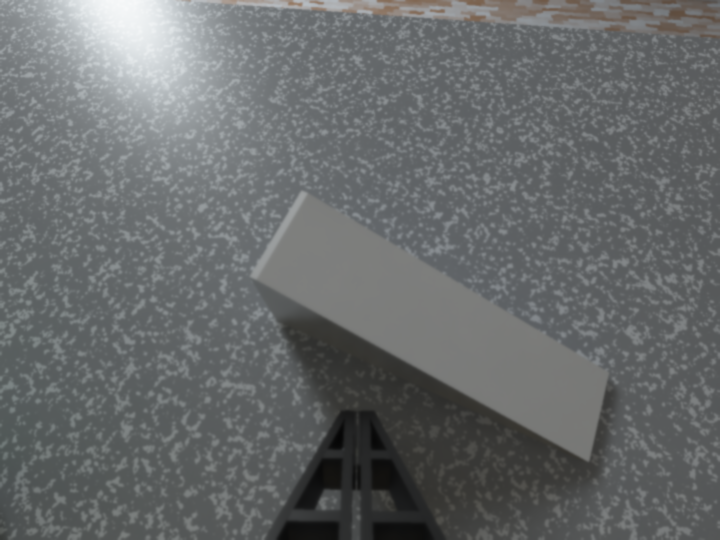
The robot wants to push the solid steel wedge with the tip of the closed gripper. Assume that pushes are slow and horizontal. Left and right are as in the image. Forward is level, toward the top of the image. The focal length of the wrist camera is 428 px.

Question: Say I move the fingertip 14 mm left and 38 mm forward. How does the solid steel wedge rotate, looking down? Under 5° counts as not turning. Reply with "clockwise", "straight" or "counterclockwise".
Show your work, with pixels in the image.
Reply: The push goes from (357, 422) to (314, 293).
In the image, it goes mostly up.
The center of mass is at (398, 316).
The push's line passes left of the center of mass.
Pushing up, left of the center of mass, turns it clockwise.
Answer: clockwise
